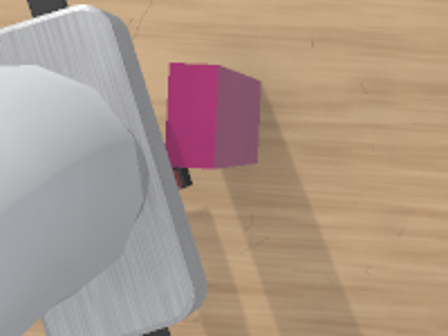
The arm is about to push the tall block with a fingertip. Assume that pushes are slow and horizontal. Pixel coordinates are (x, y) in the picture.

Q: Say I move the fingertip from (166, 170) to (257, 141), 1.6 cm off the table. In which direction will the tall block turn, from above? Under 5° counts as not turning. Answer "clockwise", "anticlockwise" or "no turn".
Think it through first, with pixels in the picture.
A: In the picture, it goes mostly right.
The center of mass is at (218, 118). Projected to the push's height, it's at (234, 120).
The push's line passes below the center of mass.
Pushing right, below the center of mass, turns it counterclockwise.
Answer: anticlockwise
